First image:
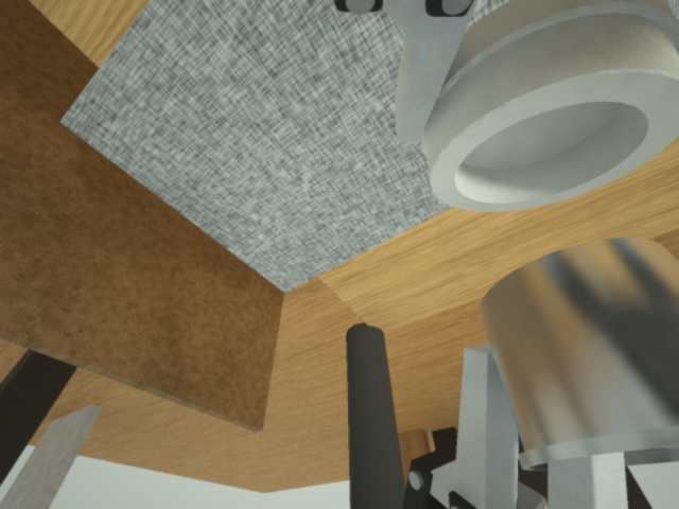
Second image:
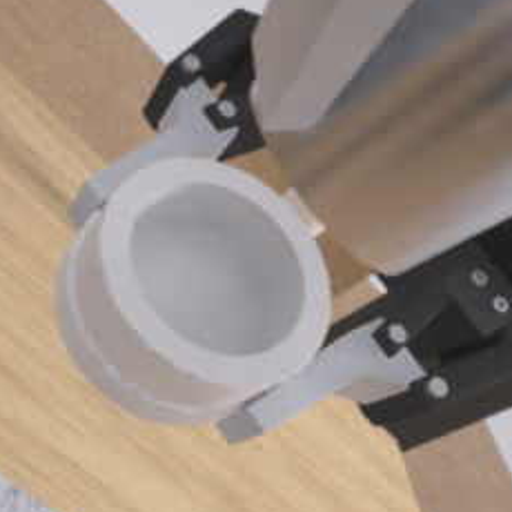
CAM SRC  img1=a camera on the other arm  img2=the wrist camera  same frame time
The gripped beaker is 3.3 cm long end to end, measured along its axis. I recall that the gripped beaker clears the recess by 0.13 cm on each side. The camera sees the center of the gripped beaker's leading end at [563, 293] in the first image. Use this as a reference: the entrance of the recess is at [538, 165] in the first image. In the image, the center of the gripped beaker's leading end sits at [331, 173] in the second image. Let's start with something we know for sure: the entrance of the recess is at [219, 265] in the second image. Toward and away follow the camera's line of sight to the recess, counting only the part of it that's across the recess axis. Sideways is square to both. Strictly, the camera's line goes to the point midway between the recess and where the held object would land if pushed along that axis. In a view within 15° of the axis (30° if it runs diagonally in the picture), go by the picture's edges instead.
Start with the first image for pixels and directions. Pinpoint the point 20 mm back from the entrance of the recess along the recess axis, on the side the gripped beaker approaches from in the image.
[554, 235]

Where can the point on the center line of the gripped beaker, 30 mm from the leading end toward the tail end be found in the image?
[651, 437]

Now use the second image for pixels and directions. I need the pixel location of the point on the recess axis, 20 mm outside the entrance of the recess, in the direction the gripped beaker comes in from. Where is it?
[282, 210]

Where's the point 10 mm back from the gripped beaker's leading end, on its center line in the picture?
[394, 127]

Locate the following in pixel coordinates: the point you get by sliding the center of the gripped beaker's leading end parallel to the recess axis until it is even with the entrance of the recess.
[213, 276]

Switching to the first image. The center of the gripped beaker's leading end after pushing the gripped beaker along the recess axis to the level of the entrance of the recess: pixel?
[536, 171]

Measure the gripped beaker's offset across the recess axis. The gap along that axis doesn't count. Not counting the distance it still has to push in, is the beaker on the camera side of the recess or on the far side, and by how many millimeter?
On the far side, 3 mm.

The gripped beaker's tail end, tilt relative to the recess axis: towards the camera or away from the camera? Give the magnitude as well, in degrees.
Towards, 16 degrees

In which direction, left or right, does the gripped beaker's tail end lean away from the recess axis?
Right

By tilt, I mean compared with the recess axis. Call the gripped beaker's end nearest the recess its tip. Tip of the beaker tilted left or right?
Left

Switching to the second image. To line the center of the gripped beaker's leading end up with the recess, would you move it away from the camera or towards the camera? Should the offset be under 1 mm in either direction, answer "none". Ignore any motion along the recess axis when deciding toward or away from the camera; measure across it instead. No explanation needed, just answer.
Away
